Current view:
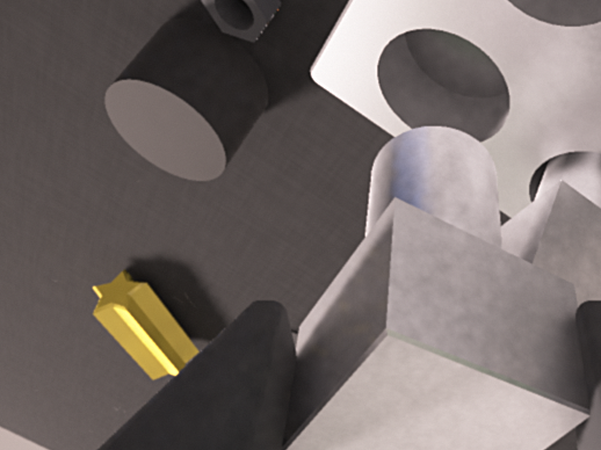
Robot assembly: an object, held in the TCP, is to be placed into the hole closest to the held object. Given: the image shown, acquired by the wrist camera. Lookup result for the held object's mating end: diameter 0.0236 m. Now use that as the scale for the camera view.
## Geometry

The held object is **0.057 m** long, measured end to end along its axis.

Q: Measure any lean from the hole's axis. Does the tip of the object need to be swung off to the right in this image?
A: Yes.
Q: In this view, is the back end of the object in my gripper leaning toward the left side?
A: No
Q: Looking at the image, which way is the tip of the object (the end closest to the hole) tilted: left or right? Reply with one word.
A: left
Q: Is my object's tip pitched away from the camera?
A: Yes.
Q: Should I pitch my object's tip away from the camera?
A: No.
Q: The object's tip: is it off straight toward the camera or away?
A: Away, by 16°.
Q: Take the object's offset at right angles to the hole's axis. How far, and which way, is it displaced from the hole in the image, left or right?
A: 6.1 mm right
